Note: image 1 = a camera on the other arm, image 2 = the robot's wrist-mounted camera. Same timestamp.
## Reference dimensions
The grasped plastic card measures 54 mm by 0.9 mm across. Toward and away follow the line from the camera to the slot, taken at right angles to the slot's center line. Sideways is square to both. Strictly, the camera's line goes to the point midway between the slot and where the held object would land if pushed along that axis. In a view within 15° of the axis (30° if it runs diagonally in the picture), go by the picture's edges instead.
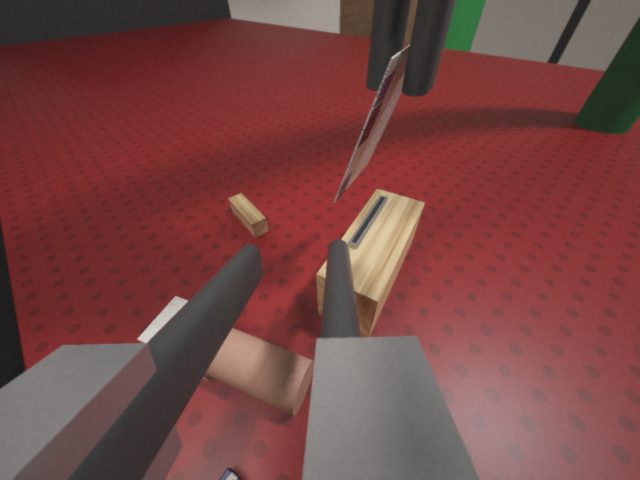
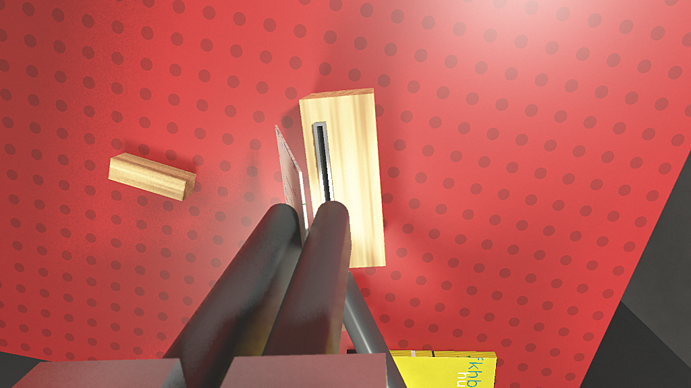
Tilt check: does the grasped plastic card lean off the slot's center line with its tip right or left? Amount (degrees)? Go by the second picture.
Left, 16°
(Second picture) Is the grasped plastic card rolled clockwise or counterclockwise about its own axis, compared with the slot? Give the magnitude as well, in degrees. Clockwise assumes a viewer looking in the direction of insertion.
Clockwise, 1°
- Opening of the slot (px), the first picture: [369, 217]
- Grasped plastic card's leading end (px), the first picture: [352, 181]
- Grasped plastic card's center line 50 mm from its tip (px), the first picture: [380, 116]
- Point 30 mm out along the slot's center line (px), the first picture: [375, 182]
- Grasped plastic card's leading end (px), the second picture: [283, 177]
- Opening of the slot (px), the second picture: [325, 176]
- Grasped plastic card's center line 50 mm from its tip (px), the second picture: [295, 212]
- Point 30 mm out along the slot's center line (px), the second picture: [318, 192]
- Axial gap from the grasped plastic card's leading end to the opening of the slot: 21 mm
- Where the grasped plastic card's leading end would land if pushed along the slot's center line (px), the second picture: [291, 167]
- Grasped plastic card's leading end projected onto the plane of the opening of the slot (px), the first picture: [350, 205]
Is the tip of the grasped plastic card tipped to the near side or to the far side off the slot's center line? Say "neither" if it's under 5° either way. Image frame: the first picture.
Far side
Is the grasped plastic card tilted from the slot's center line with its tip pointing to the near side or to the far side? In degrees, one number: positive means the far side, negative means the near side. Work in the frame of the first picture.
9
